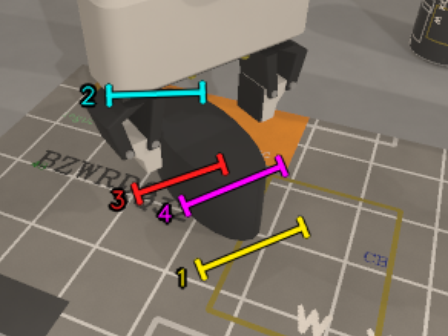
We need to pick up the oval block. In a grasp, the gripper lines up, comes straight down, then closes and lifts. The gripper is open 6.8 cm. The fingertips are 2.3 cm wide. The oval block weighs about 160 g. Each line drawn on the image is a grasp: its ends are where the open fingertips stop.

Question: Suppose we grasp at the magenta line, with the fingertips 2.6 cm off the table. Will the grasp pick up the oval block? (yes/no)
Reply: yes
